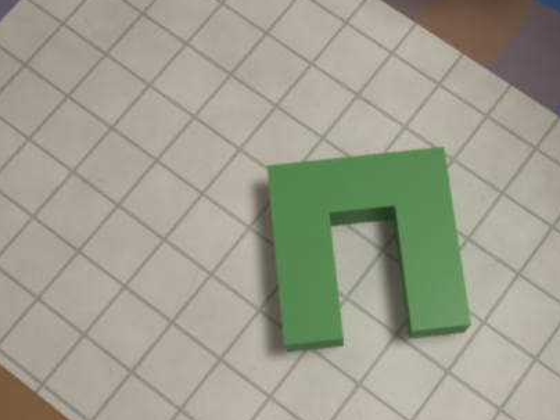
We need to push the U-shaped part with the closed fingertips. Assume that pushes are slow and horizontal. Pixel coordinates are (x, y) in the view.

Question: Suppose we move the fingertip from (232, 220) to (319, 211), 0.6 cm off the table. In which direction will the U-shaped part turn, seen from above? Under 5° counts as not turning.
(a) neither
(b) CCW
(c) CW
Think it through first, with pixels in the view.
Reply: In the view, it goes mostly right.
The center of mass is at (364, 240).
The push's line passes above the center of mass.
Pushing right, above the center of mass, turns it clockwise.
Answer: c
